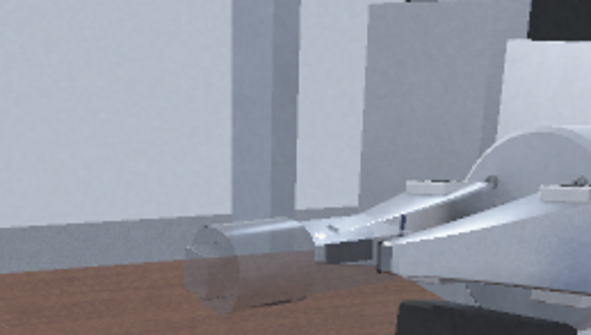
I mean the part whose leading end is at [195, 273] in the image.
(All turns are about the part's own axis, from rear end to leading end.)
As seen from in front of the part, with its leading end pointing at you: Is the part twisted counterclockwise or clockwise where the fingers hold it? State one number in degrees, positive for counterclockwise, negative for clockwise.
-12.6
